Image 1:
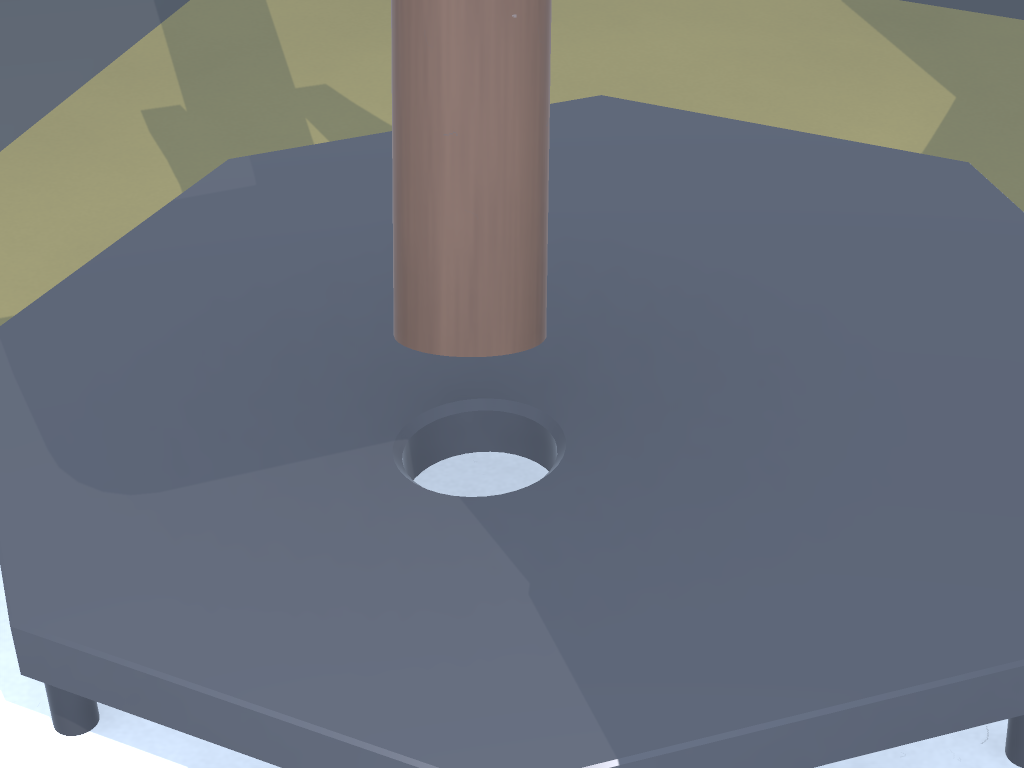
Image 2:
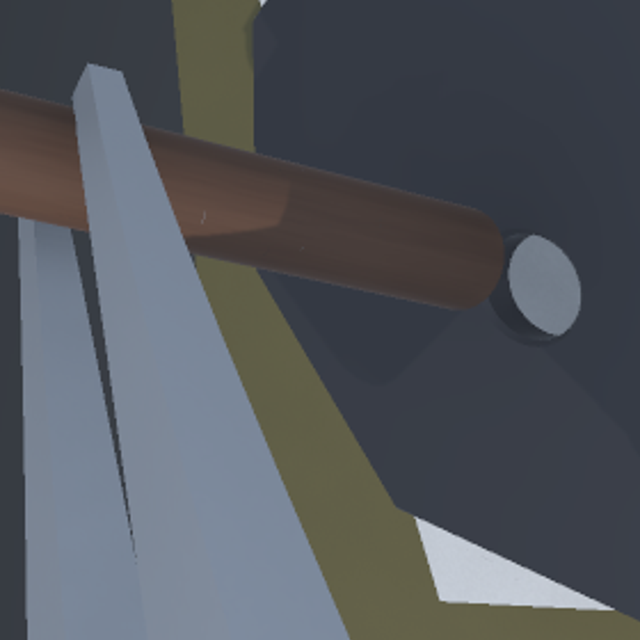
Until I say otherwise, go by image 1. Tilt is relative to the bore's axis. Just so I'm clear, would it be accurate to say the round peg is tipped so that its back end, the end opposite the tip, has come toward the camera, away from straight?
No

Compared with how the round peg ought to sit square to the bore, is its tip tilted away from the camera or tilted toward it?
Toward it

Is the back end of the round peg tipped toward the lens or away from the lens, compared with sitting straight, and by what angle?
Away from the lens, 14.5°

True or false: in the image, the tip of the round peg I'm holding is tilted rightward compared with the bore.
False

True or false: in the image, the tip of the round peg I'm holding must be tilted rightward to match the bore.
True

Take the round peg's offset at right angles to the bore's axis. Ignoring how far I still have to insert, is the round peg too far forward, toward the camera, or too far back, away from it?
It's too far back.

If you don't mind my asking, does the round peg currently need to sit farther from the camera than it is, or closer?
closer
